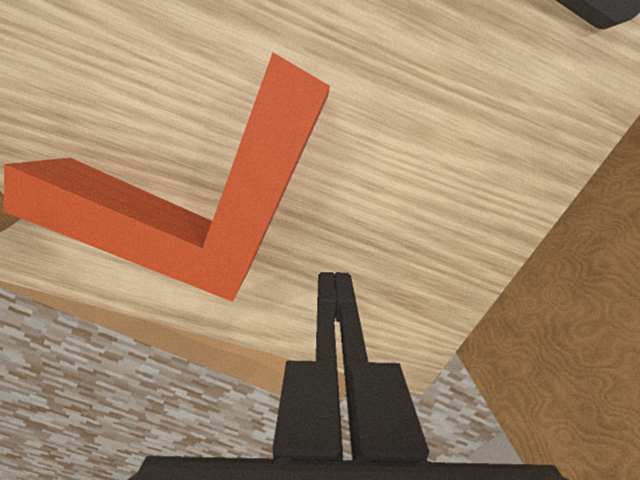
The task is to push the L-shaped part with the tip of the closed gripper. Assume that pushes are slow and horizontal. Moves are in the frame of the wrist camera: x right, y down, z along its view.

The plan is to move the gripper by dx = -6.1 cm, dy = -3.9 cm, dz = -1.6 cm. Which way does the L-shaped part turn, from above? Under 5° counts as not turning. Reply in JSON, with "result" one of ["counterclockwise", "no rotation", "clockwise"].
{"result": "no rotation"}

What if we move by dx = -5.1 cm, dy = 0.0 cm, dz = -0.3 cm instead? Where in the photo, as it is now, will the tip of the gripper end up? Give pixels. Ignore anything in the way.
(252, 283)

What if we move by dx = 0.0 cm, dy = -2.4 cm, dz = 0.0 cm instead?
(333, 245)
